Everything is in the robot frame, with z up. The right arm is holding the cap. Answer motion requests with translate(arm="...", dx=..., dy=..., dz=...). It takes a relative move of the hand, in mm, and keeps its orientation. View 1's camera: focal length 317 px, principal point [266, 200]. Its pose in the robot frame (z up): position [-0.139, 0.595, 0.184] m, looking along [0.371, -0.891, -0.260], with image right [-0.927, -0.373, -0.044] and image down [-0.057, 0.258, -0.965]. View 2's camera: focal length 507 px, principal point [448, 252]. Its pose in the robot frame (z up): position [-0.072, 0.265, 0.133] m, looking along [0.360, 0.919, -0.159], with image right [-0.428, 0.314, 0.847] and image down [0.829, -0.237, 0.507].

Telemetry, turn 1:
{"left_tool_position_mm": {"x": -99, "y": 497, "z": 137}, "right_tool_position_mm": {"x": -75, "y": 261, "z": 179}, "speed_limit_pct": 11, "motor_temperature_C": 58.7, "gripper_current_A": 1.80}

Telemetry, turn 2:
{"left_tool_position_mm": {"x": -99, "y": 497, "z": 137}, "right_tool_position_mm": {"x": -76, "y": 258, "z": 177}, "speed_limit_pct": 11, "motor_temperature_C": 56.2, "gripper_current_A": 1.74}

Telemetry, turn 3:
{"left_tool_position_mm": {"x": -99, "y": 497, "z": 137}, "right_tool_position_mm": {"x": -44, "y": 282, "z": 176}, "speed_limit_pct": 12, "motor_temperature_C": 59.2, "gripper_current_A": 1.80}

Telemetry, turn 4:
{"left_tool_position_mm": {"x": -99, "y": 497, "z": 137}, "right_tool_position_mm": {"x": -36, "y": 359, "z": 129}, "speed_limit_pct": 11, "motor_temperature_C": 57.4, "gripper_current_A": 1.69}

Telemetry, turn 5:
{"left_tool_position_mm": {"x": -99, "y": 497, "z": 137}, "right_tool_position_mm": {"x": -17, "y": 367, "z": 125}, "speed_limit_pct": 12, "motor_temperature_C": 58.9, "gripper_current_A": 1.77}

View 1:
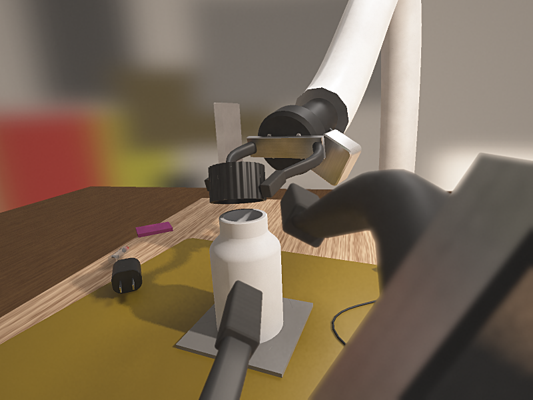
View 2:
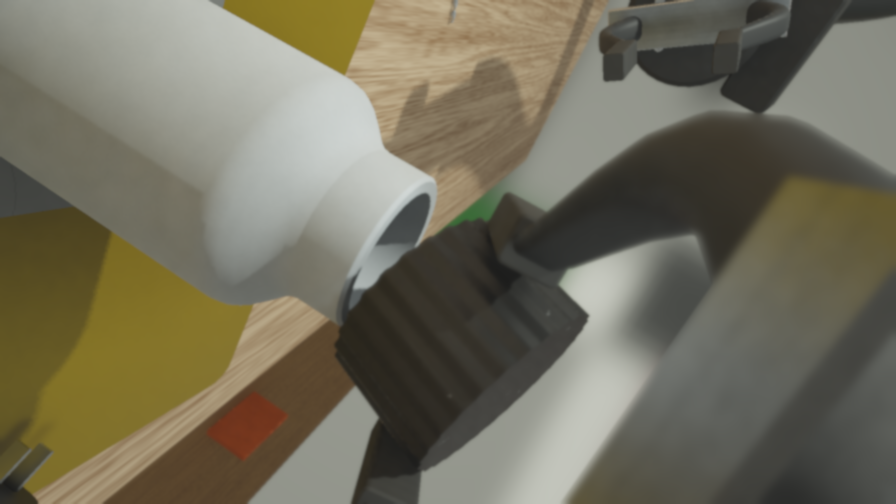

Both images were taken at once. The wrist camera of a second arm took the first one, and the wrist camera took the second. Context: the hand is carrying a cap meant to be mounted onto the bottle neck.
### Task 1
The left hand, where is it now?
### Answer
{"x": -99, "y": 497, "z": 137}
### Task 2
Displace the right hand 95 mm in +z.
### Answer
translate(arm="right", dx=0, dy=0, dz=95)
